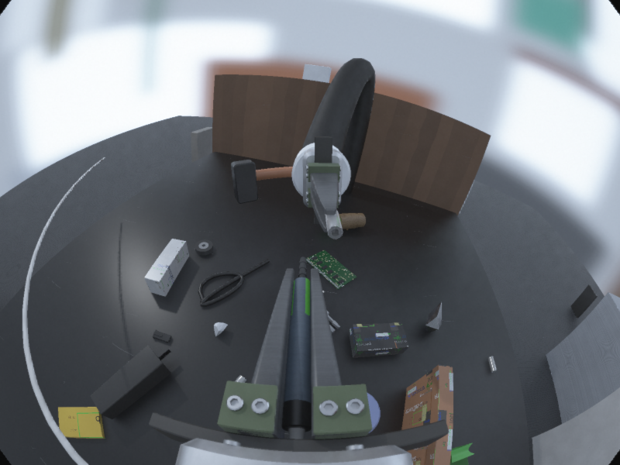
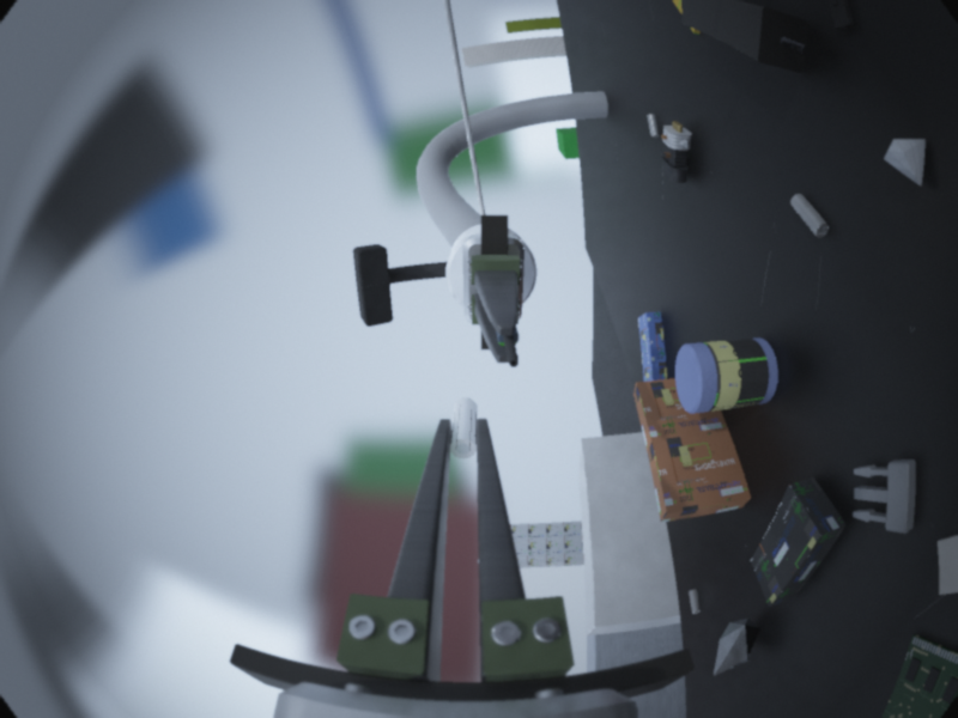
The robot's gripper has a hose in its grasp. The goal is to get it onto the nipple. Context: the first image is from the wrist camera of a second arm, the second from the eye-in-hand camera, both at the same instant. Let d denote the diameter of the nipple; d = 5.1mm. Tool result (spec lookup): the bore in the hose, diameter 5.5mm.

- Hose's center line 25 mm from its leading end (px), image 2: (463, 443)
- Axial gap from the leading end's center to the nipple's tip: 1 mm
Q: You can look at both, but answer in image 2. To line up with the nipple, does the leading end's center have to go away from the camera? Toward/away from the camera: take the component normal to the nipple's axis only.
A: No
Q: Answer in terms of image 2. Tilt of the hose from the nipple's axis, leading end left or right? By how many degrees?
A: Right, 1.4°
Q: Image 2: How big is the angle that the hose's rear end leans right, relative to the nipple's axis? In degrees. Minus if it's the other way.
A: -1.4
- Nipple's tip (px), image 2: (513, 363)
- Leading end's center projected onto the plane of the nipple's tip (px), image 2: (465, 406)
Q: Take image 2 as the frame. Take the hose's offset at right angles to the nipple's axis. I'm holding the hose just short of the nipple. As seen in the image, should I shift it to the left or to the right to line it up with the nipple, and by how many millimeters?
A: To the right, 22 mm
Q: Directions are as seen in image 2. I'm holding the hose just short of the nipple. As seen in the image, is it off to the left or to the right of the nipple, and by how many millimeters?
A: To the left, 22 mm
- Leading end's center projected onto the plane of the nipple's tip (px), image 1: (335, 233)
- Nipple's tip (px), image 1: (303, 259)
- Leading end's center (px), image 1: (335, 232)
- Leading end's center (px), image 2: (465, 406)
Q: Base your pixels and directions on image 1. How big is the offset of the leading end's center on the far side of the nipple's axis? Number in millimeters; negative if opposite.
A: -19
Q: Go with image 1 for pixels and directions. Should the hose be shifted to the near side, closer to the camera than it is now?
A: No
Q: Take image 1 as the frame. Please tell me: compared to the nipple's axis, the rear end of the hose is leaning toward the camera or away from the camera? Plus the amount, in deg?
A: Toward, 1.4°
